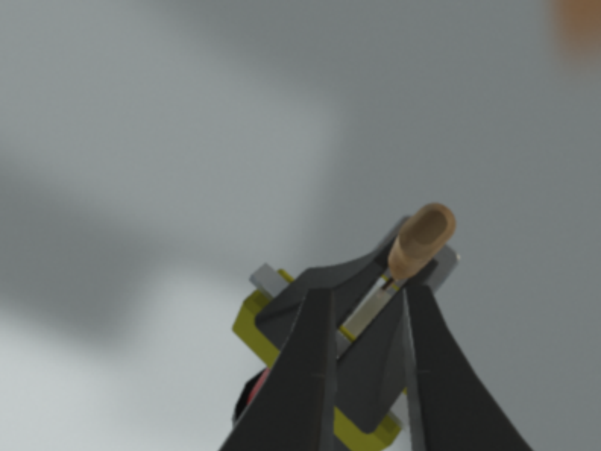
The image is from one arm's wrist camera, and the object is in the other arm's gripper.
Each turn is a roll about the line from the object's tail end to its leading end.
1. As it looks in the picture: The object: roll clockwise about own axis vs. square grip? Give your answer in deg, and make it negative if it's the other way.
+5
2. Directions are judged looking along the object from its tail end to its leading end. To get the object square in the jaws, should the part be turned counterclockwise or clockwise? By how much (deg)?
5° clockwise
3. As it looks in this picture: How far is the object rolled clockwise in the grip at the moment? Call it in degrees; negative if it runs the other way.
+5
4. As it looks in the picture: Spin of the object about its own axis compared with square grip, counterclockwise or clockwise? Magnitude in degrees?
5° clockwise
